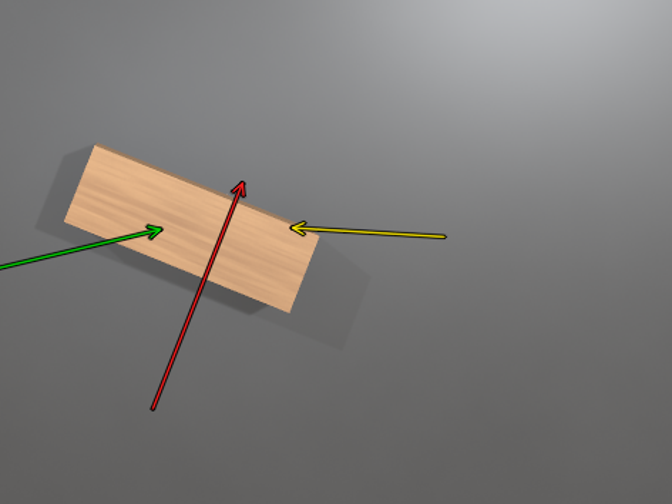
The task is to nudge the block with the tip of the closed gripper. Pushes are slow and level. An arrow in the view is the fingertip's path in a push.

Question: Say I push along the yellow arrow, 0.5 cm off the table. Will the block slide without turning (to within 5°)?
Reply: Yes
